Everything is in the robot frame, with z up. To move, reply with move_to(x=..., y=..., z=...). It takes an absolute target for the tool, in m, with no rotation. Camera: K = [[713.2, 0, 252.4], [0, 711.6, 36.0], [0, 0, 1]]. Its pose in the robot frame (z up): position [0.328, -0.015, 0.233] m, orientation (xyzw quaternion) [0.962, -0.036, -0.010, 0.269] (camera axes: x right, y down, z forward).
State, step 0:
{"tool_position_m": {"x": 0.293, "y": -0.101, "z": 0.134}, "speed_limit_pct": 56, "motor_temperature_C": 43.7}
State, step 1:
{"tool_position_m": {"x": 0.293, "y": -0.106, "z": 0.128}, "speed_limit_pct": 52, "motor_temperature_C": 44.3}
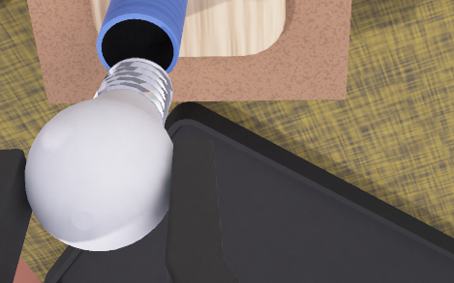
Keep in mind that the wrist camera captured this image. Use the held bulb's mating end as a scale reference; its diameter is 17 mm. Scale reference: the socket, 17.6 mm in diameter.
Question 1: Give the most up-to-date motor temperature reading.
44.3 C
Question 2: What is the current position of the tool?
{"x": 0.293, "y": -0.106, "z": 0.128}
